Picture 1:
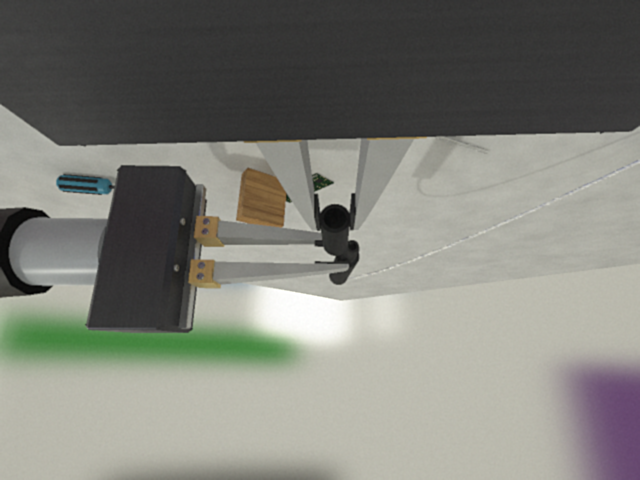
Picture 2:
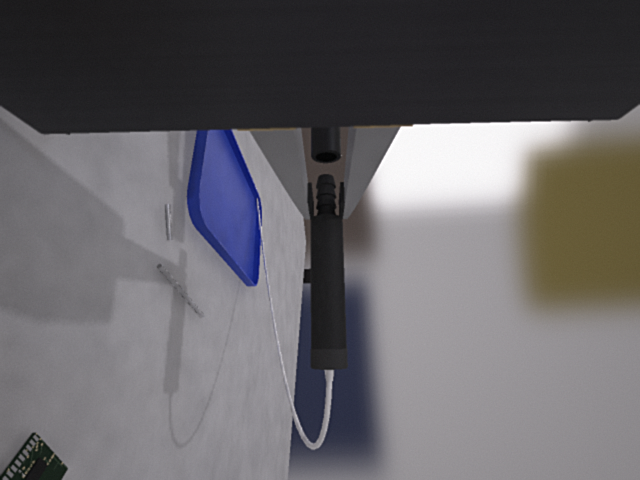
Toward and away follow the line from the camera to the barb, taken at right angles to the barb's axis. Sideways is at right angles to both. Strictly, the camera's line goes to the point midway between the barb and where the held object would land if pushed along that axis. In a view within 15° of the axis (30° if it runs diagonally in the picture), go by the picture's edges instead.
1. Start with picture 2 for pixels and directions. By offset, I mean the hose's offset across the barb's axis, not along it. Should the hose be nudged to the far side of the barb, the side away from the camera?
Yes

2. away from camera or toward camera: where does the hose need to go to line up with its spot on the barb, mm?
away from camera, 12.8 mm

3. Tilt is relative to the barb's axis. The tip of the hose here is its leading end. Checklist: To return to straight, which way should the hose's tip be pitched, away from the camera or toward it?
The tip should be pitched 5° toward the camera.

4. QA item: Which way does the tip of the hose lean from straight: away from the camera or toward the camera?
The tip leans 5° away from the camera.
